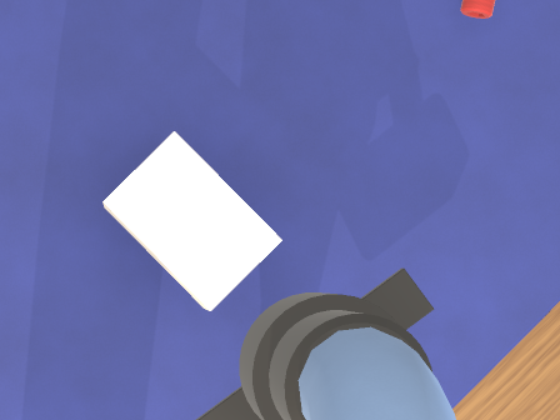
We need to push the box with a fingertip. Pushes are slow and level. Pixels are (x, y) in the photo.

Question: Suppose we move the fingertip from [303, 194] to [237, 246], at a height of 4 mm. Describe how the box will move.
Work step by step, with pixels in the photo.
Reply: In the photo, it goes mostly left.
The center of mass is at [189, 223].
The push's line passes below the center of mass.
Pushing left, below the center of mass, turns it clockwise.
Answer: It slides, and turns clockwise by about 30° (seen from above).
